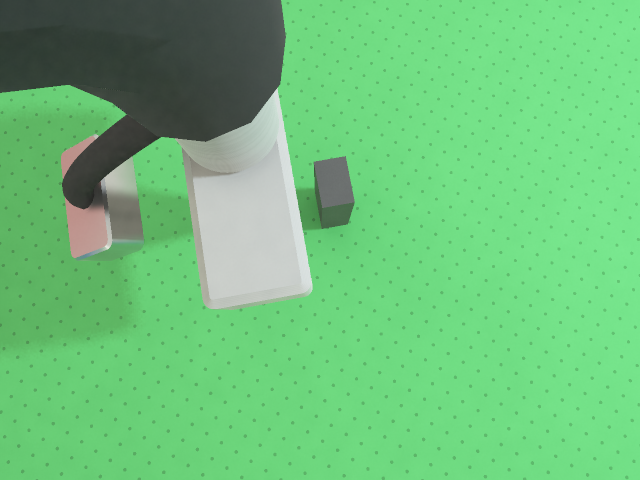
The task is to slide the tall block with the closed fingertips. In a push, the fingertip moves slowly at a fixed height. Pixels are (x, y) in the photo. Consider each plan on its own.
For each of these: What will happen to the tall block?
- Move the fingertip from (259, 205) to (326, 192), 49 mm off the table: It starts to tip over.
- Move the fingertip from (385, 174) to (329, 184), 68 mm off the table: It starts to tip over.
